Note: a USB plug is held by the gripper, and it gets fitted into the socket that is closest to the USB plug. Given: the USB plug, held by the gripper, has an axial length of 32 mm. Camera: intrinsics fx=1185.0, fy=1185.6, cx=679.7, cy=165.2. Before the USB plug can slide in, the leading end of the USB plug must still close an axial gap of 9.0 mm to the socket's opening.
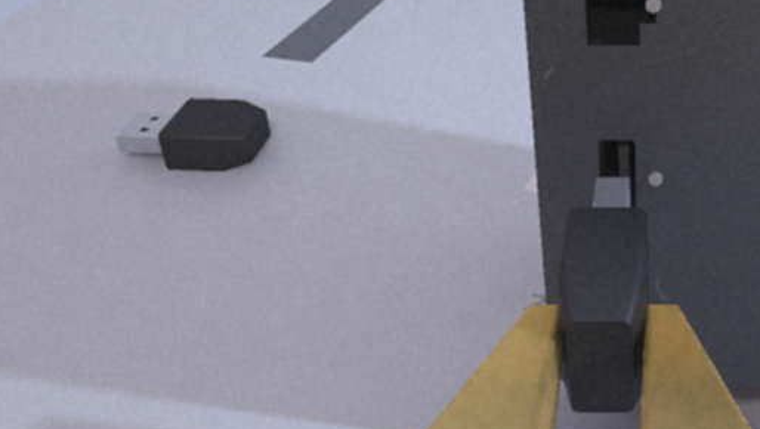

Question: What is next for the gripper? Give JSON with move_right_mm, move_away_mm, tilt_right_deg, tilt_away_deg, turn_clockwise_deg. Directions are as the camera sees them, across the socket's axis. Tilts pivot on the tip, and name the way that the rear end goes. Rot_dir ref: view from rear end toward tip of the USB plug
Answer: {"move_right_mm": 0.2, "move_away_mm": 0.0, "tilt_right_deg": 0, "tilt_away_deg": 0, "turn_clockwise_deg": 0}

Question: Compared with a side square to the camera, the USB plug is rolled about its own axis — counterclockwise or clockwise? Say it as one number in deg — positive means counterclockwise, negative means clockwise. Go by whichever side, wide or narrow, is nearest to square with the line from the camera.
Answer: 6

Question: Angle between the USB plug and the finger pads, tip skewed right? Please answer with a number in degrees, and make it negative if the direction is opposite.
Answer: 0
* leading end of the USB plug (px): (613, 213)
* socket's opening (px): (617, 178)
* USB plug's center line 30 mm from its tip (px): (601, 358)
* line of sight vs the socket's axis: 32°
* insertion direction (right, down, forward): [0.00, -0.52, 0.85]
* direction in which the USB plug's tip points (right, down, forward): [0.00, -0.53, 0.85]
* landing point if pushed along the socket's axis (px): (616, 178)
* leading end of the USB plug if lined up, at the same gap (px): (614, 213)
